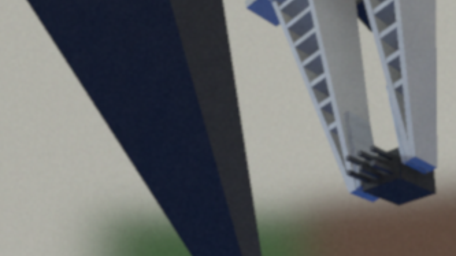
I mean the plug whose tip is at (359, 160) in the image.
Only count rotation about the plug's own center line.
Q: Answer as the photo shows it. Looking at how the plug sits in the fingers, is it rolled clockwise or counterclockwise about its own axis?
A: clockwise

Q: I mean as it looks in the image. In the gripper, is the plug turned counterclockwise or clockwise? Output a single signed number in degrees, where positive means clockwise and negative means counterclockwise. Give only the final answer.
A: 9

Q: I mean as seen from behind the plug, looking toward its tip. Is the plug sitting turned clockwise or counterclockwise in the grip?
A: counterclockwise
